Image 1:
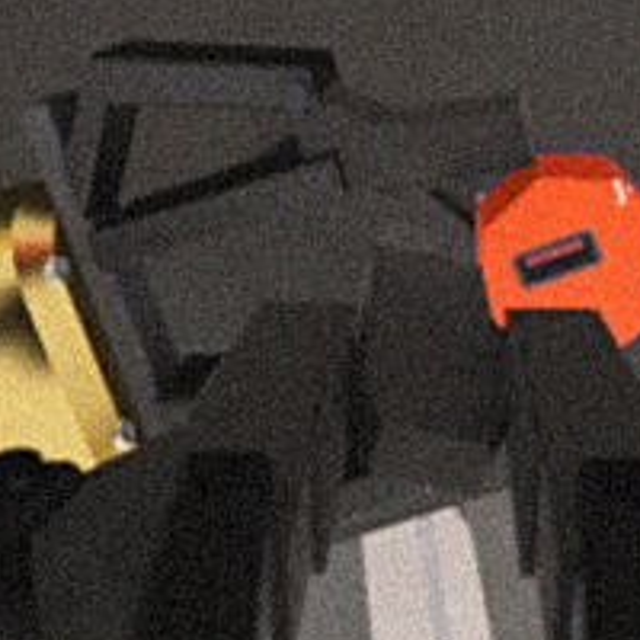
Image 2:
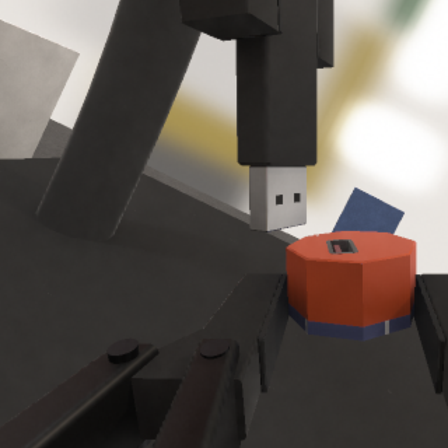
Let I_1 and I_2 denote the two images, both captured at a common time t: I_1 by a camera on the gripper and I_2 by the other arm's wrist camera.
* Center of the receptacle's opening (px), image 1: [556, 259]
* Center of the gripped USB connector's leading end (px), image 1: [421, 243]
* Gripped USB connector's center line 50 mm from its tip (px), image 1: [430, 449]
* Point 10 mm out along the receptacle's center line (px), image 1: [565, 285]
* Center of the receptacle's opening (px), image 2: [341, 246]
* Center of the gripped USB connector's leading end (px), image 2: [279, 227]
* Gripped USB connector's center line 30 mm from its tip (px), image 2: [279, 71]
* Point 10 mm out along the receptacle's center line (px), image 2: [340, 206]
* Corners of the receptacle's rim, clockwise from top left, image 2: [330, 241], [347, 240], [354, 251], [333, 252]
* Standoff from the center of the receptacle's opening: 9 mm
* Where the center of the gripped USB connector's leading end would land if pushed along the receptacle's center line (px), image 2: [281, 270]
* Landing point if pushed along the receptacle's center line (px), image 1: [422, 222]
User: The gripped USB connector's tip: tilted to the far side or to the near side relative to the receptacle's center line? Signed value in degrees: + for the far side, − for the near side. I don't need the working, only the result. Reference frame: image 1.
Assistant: -1
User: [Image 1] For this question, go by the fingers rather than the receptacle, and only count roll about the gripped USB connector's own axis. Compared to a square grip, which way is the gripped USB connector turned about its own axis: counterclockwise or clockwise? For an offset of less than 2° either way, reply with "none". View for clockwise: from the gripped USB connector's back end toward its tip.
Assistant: Clockwise
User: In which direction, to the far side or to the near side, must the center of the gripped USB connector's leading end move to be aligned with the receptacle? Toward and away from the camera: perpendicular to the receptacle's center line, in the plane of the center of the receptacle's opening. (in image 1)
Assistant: Far side
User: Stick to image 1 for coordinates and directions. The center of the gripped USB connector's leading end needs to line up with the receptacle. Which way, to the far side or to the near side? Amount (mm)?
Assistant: Far side, 9 mm
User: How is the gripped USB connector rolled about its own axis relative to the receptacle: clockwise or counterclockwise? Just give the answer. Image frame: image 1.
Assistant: Clockwise
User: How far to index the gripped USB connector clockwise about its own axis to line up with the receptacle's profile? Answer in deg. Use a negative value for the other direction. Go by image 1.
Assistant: -38
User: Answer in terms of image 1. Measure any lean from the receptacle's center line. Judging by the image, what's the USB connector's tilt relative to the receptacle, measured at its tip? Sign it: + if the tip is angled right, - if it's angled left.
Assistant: -2°
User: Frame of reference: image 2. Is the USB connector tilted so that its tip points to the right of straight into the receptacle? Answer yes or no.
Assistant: no
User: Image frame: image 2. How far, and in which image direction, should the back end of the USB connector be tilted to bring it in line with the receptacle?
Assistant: 2° to the left
